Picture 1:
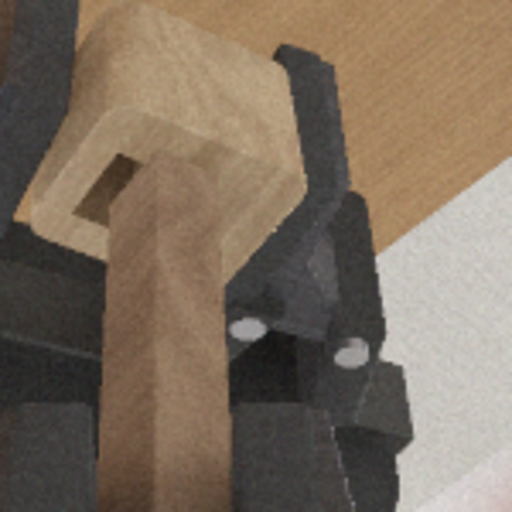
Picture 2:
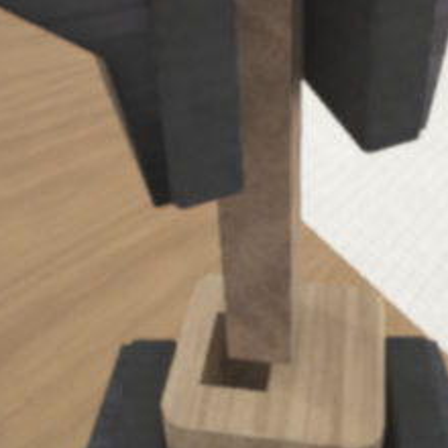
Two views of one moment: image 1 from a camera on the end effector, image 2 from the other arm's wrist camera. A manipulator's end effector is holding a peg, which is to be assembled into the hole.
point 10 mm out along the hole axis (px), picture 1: [126, 266]
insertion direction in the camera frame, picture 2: [0.00, 0.85, 0.52]
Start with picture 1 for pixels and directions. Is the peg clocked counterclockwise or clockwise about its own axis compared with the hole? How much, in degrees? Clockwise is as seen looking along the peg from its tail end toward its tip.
0°
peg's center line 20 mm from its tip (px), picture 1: [163, 341]
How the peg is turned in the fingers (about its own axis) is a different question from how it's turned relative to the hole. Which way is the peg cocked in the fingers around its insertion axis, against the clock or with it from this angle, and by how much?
With the clock, 31°
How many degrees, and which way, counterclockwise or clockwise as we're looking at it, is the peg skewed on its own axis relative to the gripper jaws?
31 degrees clockwise
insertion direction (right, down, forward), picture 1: [-0.02, -0.58, 0.81]
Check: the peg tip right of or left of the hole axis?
right
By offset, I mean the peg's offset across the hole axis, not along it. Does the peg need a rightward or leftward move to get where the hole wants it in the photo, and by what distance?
Leftward, 4.1 mm
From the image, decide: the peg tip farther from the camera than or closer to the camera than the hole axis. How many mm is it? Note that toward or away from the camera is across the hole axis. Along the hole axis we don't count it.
1.6 mm closer
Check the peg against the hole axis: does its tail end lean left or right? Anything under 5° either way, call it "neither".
neither
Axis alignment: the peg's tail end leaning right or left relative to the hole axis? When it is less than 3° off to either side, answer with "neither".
neither
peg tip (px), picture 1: [162, 187]
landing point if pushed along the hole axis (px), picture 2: [266, 329]
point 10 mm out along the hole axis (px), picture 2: [238, 293]
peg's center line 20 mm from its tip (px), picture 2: [262, 212]
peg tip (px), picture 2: [266, 327]
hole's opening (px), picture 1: [126, 196]
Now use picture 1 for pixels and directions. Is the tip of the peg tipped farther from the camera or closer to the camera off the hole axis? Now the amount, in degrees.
1° closer
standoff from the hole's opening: 0.3 mm
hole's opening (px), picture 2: [240, 349]
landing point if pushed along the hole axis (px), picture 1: [162, 185]
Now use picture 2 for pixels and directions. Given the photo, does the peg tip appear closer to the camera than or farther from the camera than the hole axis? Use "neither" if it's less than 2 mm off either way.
farther
